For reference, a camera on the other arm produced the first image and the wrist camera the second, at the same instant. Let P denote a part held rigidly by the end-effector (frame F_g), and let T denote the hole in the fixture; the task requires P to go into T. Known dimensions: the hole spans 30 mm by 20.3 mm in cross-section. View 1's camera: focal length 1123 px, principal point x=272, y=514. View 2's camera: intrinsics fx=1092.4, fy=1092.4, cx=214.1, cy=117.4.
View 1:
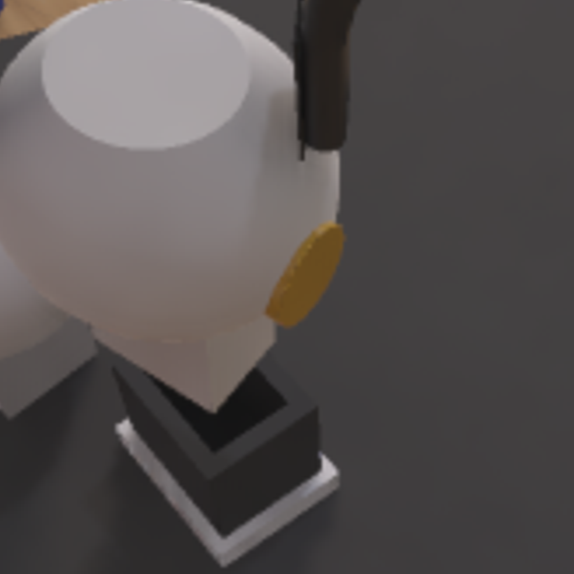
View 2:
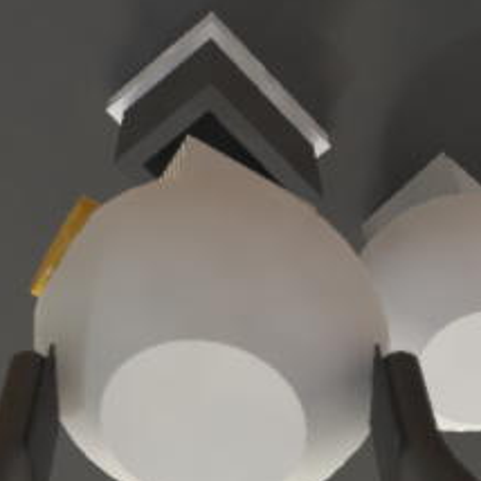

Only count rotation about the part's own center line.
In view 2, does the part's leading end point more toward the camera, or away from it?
away

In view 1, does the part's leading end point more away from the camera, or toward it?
away

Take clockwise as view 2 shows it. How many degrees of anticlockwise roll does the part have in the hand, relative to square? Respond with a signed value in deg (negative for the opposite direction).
-31
